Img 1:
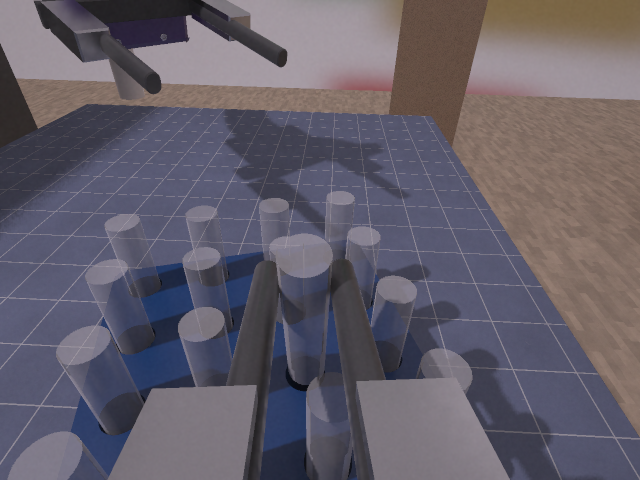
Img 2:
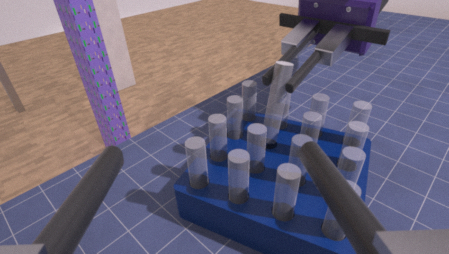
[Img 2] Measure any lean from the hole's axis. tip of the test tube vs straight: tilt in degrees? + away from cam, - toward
-10.4°
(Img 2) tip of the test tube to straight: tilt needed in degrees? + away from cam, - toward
+10.4°
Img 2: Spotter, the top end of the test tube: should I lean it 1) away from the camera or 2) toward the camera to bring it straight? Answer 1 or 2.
2
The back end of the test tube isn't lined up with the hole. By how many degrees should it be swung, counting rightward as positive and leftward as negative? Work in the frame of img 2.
-6.3°
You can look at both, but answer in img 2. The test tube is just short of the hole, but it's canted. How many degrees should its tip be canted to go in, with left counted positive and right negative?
-6.3°
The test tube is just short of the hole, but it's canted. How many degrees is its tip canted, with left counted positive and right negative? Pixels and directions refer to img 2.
+6.3°
